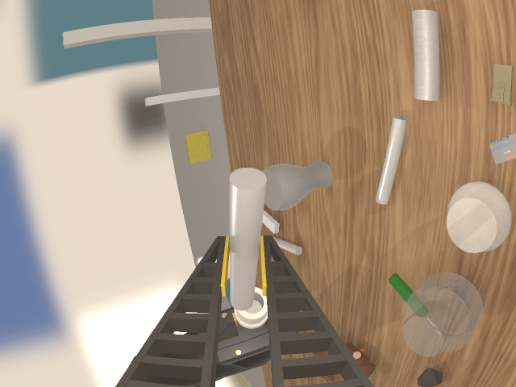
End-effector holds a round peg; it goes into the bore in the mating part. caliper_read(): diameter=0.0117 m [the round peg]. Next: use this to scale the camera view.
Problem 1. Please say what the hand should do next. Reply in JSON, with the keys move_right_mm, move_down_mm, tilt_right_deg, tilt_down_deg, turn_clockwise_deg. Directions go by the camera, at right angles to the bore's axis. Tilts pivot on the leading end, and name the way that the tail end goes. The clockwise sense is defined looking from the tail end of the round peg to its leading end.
{"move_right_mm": 5.5, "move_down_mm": -0.3, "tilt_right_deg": -2, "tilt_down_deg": 16, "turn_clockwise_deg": 0}
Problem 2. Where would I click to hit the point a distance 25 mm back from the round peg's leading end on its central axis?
[243, 273]
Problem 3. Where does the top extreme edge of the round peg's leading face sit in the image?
[242, 290]
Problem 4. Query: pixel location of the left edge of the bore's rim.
[241, 302]
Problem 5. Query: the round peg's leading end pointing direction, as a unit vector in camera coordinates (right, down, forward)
[-0.07, 0.76, 0.64]
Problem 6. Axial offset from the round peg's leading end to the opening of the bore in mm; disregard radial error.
Can't tell exactly when looking along the axis: probably 0 to 12 mm. A look from the side would settle it.
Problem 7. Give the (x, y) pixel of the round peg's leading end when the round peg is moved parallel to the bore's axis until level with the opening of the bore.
[242, 303]
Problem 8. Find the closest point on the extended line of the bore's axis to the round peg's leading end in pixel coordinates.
[252, 300]
